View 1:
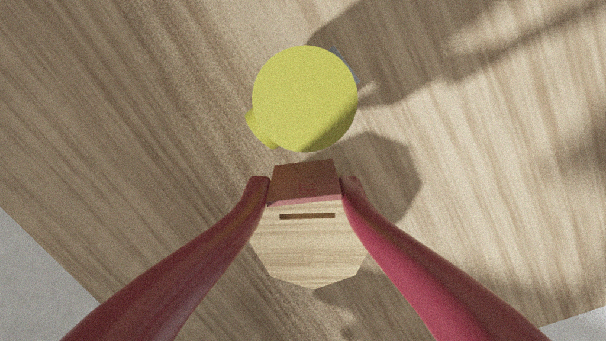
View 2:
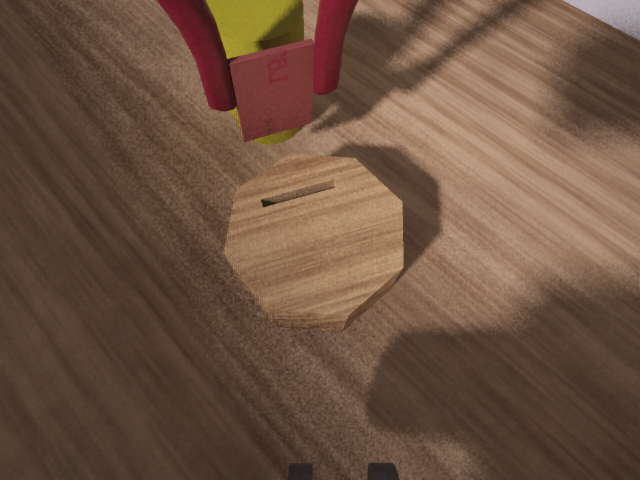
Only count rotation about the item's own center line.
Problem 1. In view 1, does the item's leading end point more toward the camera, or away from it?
away
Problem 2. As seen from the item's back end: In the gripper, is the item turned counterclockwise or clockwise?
counterclockwise
